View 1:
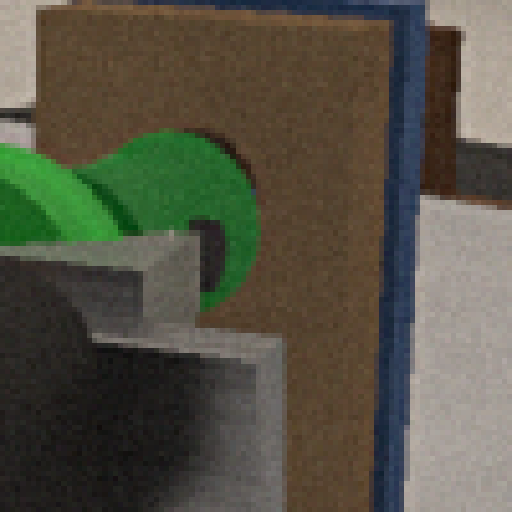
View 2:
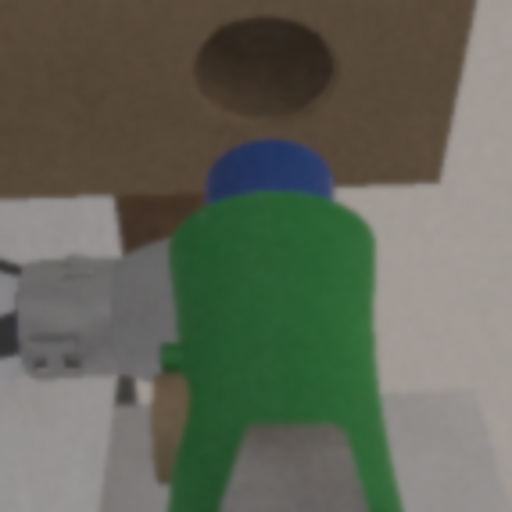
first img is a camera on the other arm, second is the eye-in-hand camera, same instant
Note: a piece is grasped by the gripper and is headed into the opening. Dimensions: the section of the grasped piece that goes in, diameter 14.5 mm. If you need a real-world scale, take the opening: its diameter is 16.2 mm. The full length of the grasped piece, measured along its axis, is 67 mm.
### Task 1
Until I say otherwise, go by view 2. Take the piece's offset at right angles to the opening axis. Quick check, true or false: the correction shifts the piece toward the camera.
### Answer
True
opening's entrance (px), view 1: (197, 194)
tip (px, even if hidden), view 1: (206, 210)
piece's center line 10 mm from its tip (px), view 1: (174, 223)
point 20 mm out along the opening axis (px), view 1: (134, 218)
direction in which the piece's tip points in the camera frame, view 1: [0.28, -0.21, 0.94]
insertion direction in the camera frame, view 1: [0.28, -0.21, 0.94]
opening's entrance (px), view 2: (263, 75)
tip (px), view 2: (269, 179)
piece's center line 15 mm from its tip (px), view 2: (274, 290)
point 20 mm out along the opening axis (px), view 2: (270, 215)
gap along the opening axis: 10.7 mm
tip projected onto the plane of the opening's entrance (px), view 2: (265, 109)
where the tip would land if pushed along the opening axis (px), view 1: (237, 197)
